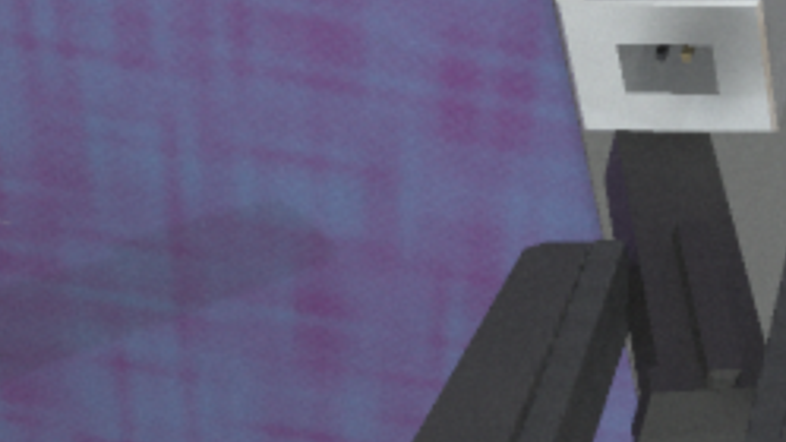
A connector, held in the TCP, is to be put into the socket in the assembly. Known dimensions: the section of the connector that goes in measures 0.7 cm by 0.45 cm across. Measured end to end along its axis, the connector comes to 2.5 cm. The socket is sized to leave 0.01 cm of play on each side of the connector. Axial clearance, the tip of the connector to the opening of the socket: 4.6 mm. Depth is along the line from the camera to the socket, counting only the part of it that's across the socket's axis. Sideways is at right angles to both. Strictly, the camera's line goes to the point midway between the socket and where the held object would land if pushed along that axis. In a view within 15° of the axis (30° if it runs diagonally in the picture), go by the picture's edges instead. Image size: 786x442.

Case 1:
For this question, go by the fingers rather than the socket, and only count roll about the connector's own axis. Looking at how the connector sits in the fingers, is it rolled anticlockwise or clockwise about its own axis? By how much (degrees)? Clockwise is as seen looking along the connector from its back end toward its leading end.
clockwise, 19.3°
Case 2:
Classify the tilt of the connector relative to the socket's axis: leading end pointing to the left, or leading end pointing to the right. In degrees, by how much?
left, 19.9°
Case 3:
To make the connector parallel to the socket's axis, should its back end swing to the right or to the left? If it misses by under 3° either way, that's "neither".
left
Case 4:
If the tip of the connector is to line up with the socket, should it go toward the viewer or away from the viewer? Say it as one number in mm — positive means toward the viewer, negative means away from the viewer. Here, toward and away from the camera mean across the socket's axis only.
+4.0
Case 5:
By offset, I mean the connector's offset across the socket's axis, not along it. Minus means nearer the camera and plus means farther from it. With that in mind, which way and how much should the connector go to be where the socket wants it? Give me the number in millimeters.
-4.0 mm
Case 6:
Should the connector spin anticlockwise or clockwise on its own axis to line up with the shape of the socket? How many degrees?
anticlockwise, 19.3°
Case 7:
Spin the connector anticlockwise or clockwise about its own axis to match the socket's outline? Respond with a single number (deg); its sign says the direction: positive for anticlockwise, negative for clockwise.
+19.3
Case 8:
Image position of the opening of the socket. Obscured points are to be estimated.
[668, 69]
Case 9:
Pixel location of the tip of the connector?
[656, 152]
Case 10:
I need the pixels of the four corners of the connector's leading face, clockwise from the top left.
[614, 127], [709, 129], [696, 176], [603, 175]
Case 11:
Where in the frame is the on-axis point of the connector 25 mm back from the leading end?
[712, 415]
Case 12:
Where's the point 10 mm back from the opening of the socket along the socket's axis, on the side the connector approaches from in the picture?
[634, 160]
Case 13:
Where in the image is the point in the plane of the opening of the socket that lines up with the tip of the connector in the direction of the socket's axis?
[671, 111]
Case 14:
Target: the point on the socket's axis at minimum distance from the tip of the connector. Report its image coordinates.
[653, 109]
